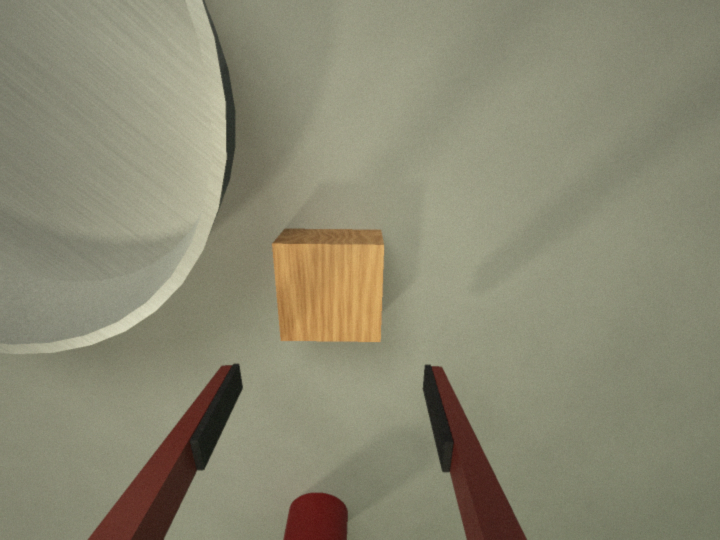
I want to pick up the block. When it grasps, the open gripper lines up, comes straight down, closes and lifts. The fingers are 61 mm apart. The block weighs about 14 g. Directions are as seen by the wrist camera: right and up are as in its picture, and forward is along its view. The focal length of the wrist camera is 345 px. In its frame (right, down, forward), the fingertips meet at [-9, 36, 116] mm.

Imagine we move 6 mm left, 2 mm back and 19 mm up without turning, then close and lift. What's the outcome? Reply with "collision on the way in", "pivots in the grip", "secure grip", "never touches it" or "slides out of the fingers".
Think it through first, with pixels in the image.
Open fingertips: [220, 320] and [405, 321]
Their height above the table: 21 mm
Way in: clear.
Between the pads: nothing. They close 3 mm short of it.
Answer: never touches it

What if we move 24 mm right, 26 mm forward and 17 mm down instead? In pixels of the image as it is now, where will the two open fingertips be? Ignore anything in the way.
[320, 397] and [469, 398]
